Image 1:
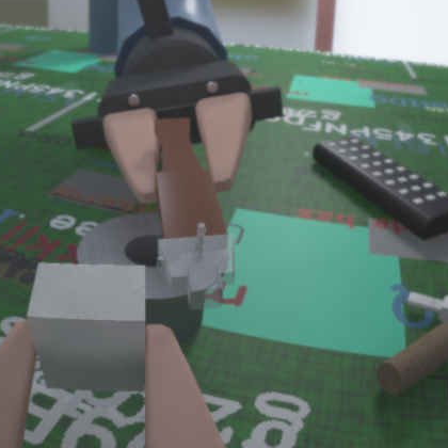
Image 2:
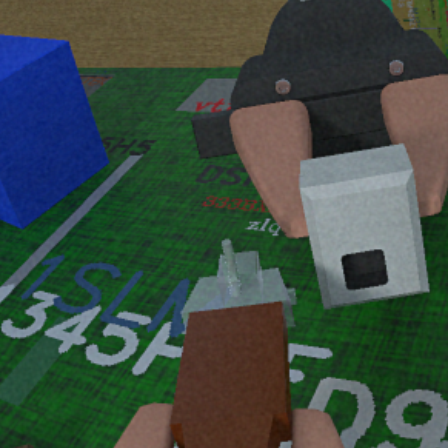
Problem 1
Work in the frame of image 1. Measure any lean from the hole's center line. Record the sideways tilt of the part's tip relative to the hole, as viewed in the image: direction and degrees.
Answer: Right, 3°
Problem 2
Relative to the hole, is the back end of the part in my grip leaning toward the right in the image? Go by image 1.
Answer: No
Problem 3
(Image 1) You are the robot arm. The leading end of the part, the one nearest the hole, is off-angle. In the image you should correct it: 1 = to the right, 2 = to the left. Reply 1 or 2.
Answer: 2
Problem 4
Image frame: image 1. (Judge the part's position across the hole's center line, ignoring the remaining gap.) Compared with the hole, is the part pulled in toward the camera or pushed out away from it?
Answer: Pulled in
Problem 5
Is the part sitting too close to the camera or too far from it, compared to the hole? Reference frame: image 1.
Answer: Too close
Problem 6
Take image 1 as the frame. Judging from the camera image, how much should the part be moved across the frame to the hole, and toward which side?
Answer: 23.5 mm toward the left
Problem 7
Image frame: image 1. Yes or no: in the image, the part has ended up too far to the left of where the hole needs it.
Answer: No
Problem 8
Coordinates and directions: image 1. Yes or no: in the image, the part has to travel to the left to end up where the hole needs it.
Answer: Yes
